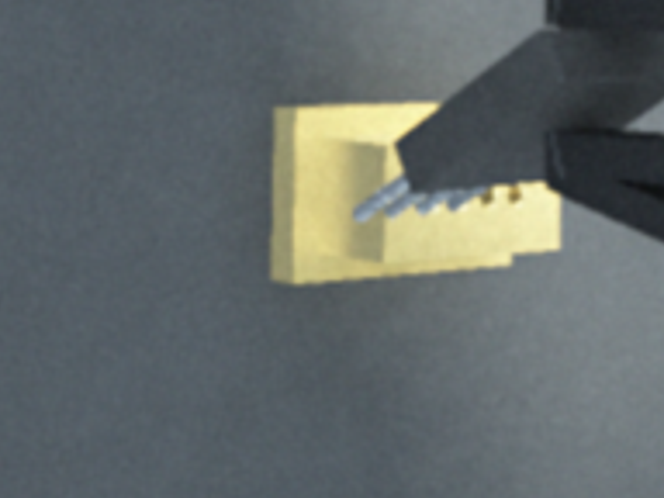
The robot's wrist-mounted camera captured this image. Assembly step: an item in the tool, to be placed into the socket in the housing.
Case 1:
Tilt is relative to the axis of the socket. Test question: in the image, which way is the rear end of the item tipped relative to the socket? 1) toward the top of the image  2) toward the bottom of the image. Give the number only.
1

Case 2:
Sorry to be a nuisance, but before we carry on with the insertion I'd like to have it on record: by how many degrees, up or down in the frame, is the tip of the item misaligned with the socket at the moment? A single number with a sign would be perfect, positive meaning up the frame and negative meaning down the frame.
-29°

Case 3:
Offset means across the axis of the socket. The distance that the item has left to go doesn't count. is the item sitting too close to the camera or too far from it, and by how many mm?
too close to the camera, 14.2 mm

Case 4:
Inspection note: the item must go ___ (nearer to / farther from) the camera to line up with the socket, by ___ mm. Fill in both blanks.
Farther from, 14.2 mm

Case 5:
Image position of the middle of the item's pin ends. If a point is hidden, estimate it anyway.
(405, 210)

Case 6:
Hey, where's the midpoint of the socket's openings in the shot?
(475, 198)

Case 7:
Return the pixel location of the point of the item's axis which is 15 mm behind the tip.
(549, 105)

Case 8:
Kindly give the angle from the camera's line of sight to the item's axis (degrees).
44

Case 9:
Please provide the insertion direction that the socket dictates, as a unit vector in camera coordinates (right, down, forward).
[-0.70, 0.00, 0.72]

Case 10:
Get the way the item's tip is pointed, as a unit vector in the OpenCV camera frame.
[-0.64, 0.49, 0.60]

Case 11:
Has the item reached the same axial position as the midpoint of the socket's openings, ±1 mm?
No

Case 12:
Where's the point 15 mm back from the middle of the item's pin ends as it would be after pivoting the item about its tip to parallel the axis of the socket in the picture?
(563, 231)

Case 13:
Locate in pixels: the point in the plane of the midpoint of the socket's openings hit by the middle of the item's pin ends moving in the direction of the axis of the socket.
(309, 197)

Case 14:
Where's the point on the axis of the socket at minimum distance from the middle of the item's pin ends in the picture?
(573, 209)
